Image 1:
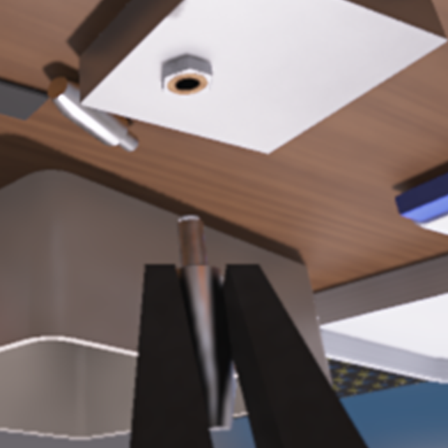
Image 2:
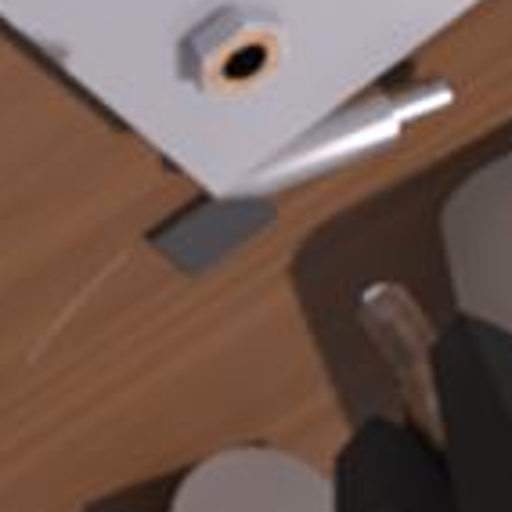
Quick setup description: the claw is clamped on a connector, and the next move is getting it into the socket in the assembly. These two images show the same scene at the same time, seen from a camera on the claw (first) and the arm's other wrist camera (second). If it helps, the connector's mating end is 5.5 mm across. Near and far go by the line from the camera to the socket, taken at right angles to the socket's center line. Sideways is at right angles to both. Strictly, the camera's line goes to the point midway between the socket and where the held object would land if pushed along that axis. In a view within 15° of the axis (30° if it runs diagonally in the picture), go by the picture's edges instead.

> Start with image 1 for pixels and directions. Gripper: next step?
Swing the connector's rear end 4.5° nearer to the camera, pivoting on its tip. Shift the connector 3 mm to the right and 1 mm nearer to the camera. Then guide it straight in.
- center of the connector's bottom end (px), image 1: [189, 219]
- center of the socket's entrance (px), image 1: [187, 84]
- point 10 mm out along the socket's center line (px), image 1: [192, 121]
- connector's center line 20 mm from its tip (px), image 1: [200, 318]
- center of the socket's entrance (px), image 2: [244, 62]
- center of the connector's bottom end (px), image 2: [376, 296]
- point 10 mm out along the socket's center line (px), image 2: [283, 121]
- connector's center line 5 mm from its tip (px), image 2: [403, 333]
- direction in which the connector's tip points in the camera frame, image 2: [-0.46, -0.62, 0.64]
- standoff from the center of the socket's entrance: 33 mm
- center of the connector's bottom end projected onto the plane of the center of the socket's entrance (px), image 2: [240, 83]
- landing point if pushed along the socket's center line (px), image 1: [173, 87]
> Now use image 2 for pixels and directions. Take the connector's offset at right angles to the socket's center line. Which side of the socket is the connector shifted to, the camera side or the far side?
The far side, 3 mm.
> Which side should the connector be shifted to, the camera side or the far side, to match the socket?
The camera side, 3 mm.
